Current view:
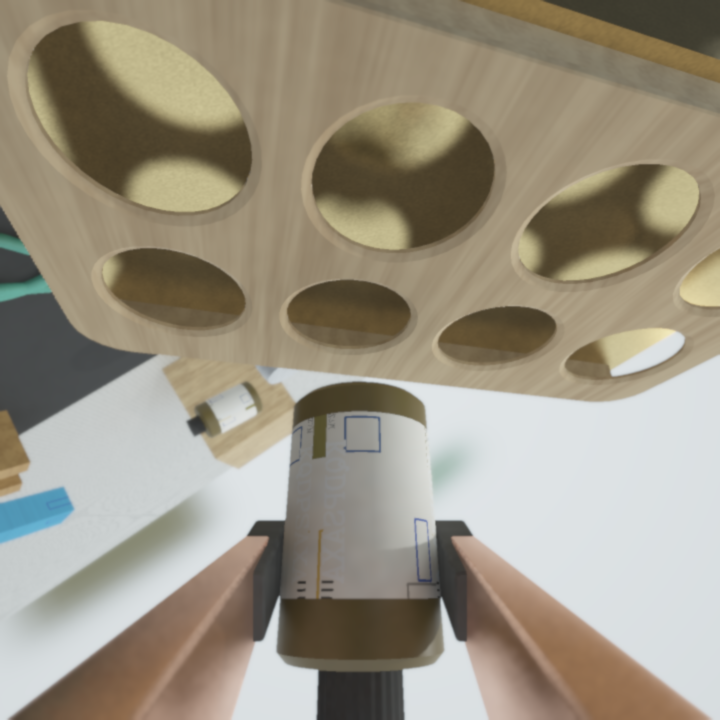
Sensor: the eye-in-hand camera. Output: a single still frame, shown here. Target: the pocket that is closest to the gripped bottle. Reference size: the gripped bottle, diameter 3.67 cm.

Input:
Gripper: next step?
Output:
Shift the gripped bottle 3.3 mm left and 0.7 mm to the near side. Then slide it straight in.
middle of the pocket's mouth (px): x=348, y=322
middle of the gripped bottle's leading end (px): x=359, y=406
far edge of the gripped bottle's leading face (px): x=358, y=425
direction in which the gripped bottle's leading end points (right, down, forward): [0.00, -0.88, 0.47]
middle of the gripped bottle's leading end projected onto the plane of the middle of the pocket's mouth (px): x=359, y=323
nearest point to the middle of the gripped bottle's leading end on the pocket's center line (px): x=347, y=405
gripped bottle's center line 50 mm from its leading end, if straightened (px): x=359, y=610
